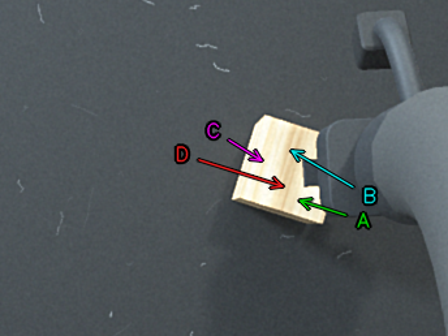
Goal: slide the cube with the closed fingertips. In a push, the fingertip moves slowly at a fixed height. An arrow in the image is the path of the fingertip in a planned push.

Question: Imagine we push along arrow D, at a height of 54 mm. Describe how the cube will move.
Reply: It slides, and turns counterclockwise by about 25° (seen from above).
